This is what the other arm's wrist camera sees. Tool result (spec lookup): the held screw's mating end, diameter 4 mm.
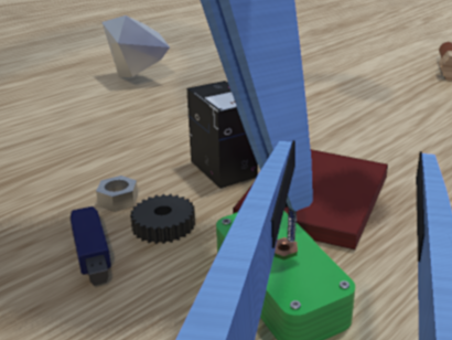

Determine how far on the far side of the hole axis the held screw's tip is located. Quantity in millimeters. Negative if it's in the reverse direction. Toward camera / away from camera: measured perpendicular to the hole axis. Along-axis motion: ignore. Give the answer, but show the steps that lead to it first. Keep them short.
Leading end at x=291, y=239, hole at x=284, y=246
Gap along the axis ≈ 2.5 mm
Pushed straight in, it lands at x=290, y=243
Its miss has a component of 2.6 px to the far side
Scale that way ≈ 1.34 px/mm
Offset = 2.6 / 1.34 = 1.9 mm
So: 1.9
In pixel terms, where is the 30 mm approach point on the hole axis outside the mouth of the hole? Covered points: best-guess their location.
x=285, y=190
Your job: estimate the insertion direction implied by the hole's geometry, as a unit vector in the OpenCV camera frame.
[-0.07, 0.89, 0.46]
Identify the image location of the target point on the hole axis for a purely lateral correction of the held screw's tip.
x=284, y=242
